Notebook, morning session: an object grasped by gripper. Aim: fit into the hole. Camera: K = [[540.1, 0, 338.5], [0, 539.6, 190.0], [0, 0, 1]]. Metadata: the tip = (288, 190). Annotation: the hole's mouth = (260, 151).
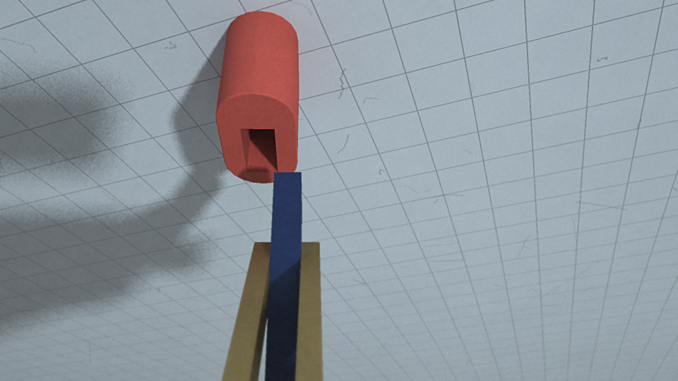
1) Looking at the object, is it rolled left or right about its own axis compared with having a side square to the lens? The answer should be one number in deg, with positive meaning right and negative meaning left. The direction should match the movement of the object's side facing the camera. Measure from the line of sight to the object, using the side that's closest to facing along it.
-3
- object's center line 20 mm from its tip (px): (287, 260)
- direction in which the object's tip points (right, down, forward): [-0.03, -0.83, 0.56]
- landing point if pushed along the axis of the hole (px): (290, 153)
